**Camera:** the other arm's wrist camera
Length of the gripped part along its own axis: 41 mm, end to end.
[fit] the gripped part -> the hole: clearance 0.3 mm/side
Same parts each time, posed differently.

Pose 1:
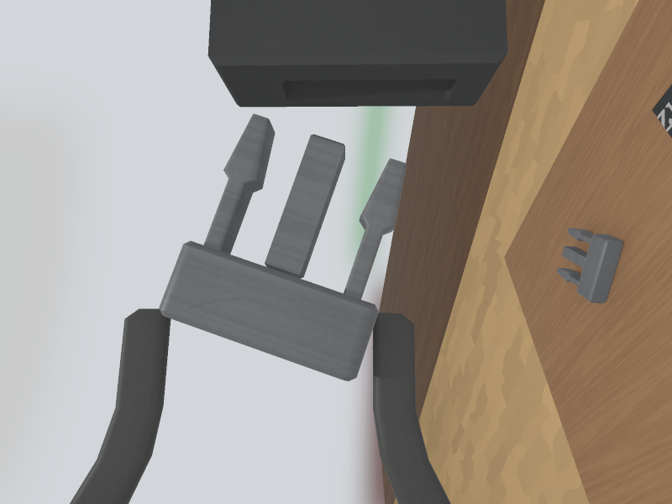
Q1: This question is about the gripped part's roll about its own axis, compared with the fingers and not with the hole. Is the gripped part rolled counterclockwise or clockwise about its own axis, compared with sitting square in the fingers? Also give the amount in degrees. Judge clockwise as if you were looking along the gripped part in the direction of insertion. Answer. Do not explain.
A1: Counterclockwise, 4°

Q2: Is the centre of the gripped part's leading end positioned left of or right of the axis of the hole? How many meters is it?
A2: Left, 0.008 m

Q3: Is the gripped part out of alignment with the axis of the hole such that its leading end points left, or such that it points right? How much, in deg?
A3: Right, 18°

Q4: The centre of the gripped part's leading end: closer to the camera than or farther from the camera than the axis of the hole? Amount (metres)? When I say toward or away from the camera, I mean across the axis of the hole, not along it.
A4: Closer, 0.003 m
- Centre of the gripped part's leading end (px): [329, 145]
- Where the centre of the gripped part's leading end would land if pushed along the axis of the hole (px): [330, 84]
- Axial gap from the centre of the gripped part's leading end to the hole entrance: 0.013 m

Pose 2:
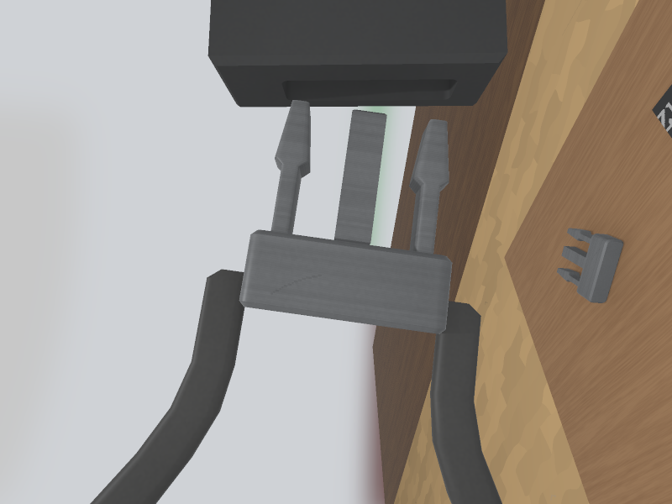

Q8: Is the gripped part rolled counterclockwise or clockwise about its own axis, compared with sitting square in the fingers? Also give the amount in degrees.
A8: 0°

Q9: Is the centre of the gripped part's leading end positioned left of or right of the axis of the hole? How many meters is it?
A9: 0.000 m

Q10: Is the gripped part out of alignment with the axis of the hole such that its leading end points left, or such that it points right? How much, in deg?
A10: Right, 7°

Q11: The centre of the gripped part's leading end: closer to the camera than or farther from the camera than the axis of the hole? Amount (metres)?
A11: 0.000 m
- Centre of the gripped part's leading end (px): [368, 119]
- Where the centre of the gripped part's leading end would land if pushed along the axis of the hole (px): [368, 90]
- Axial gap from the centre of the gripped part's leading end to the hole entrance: 0.006 m
